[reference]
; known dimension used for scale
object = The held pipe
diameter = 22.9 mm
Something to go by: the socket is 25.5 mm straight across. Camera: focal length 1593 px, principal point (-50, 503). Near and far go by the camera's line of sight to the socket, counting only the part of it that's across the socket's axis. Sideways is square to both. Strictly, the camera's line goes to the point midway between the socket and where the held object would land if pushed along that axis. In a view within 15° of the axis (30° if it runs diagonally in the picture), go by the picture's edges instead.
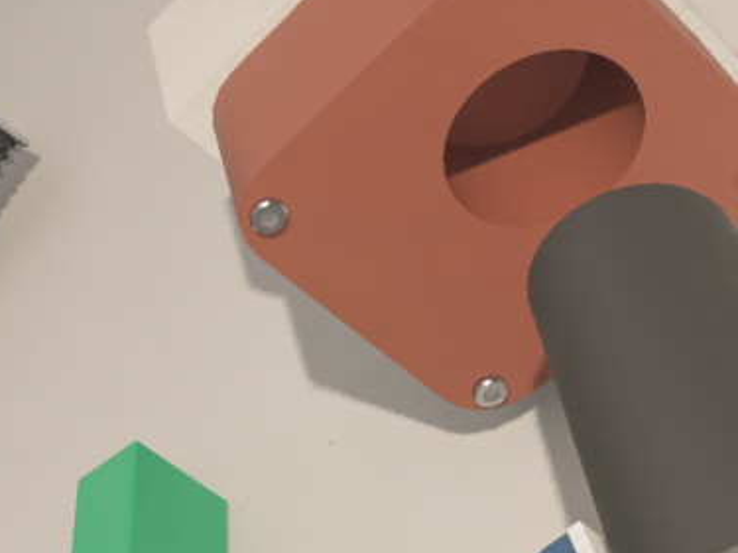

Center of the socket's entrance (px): (543, 142)
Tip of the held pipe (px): (632, 274)
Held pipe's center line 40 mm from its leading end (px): (726, 490)
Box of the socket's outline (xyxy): [443, 49, 645, 227]
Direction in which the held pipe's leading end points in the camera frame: [0.11, -0.62, 0.78]
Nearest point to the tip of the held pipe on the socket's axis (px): (623, 276)
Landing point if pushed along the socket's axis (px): (550, 140)
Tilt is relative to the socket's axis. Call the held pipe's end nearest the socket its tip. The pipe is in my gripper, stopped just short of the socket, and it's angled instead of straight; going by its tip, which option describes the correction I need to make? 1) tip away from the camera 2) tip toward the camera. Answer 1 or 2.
2
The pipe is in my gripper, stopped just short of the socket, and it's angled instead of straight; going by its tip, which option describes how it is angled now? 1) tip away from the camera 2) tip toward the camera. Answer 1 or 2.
1
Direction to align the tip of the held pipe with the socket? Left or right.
Left
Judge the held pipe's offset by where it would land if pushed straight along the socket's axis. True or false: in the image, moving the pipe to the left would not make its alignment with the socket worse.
True
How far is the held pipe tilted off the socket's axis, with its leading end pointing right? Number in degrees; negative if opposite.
4
